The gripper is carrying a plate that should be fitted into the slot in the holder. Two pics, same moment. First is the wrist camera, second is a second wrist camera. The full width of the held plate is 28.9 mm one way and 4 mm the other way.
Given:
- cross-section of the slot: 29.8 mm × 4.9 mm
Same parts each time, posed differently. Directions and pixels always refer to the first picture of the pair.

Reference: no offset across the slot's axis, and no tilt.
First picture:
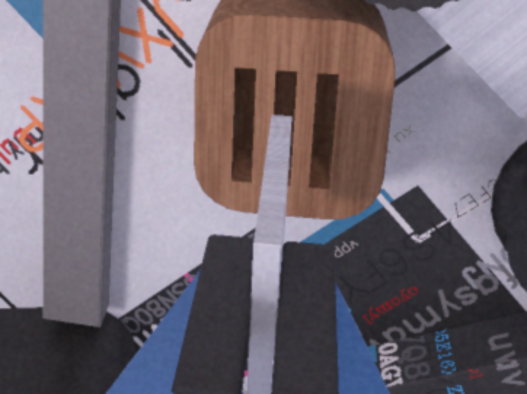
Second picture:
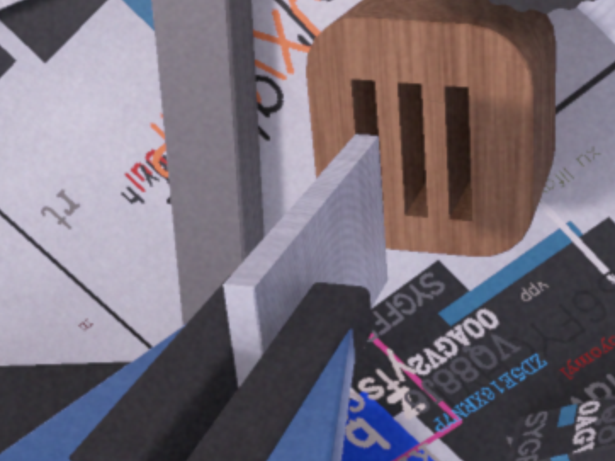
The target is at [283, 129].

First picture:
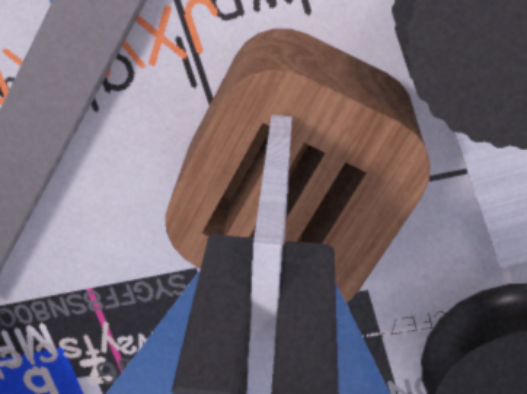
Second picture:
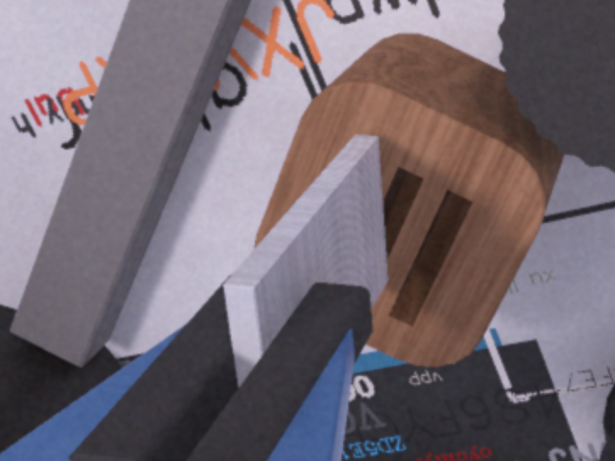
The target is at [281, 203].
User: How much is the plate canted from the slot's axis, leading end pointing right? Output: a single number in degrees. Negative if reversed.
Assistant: 0.2
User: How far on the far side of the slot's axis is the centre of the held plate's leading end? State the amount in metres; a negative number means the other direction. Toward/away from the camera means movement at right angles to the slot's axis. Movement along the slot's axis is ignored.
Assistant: -0.006
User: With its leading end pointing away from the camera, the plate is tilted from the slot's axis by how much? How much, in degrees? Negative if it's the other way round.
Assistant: -0.7
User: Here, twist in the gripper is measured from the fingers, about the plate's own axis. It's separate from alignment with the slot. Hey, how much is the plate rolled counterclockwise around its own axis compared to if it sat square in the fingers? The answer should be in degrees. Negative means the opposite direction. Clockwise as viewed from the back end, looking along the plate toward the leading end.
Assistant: 0.0
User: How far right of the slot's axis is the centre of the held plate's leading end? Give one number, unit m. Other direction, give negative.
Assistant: -0.001
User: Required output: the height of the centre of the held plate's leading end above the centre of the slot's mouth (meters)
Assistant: 0.001

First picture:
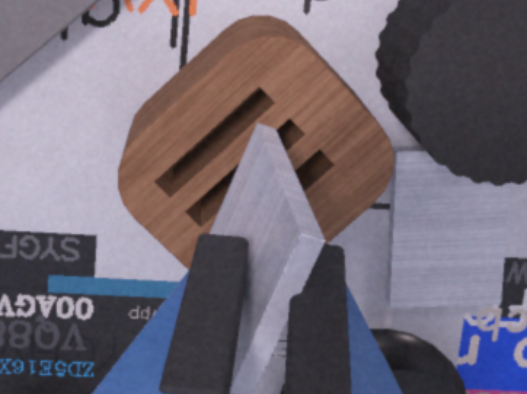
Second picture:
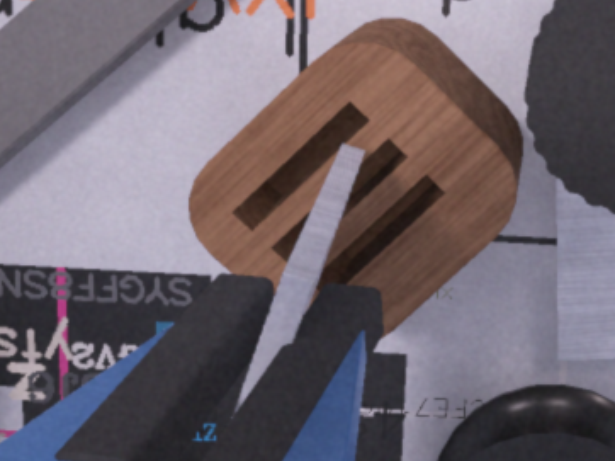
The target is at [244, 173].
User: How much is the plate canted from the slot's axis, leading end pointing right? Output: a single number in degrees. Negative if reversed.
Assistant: -3.5
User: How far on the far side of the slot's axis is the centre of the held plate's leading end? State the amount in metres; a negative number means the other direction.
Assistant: 0.002
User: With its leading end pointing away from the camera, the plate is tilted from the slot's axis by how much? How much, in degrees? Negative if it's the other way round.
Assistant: -5.0
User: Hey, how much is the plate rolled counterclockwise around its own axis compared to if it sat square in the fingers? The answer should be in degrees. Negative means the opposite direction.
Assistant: -19.9
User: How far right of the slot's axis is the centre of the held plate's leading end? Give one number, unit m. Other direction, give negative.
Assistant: -0.002
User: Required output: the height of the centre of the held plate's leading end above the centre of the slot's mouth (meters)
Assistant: 0.003

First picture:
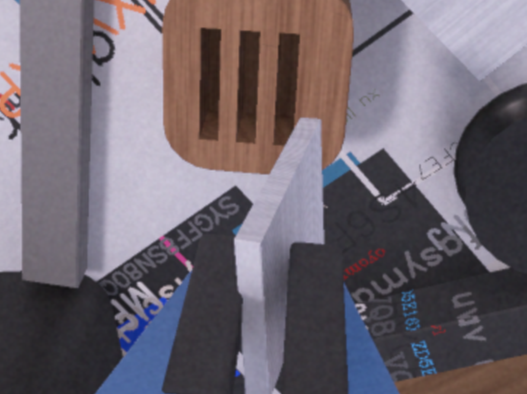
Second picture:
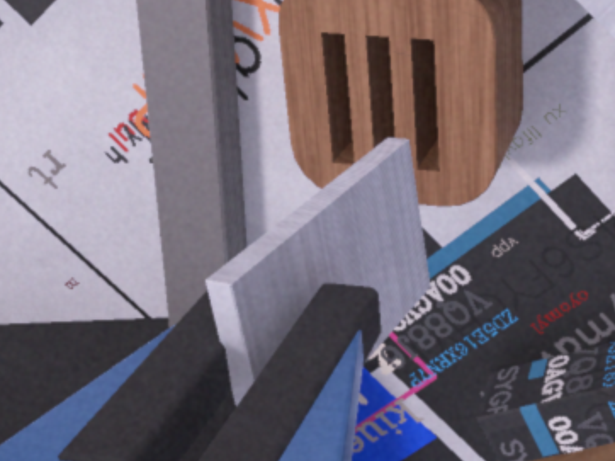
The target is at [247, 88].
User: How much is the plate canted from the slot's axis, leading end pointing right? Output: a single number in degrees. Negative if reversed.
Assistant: 11.9
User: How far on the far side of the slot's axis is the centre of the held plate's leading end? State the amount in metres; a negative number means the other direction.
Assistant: 0.005
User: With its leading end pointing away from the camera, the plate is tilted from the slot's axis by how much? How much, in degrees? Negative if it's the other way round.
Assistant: -1.1
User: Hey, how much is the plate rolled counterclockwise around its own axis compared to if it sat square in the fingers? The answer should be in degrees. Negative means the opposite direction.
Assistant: 5.4
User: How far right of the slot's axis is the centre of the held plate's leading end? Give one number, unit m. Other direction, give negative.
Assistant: 0.017
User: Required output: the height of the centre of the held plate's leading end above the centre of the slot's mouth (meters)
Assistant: 0.031

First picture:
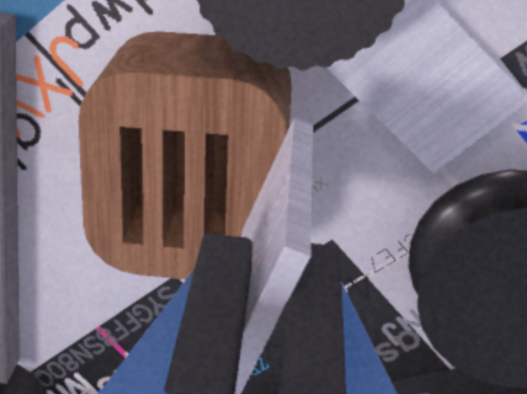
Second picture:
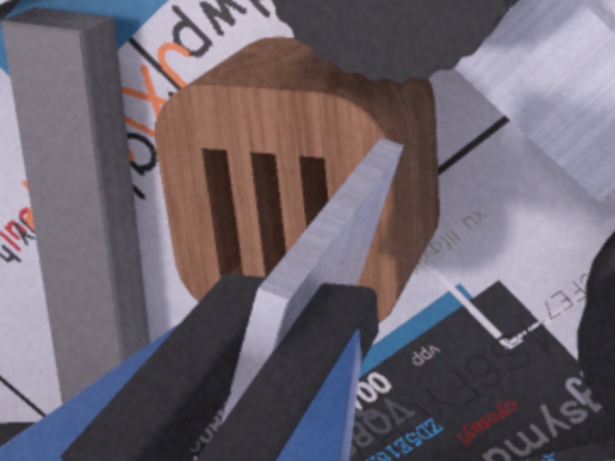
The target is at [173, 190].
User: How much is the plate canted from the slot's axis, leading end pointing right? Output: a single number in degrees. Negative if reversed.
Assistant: 0.0
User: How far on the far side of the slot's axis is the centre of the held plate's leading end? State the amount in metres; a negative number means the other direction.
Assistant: -0.013
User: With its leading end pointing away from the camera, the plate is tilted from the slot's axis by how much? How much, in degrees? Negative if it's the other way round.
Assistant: -0.1
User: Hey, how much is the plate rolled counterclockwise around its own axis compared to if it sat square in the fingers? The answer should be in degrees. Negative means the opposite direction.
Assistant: -19.1
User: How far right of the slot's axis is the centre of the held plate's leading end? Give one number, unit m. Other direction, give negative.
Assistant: 0.021
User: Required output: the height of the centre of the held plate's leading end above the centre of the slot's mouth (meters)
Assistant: 0.007
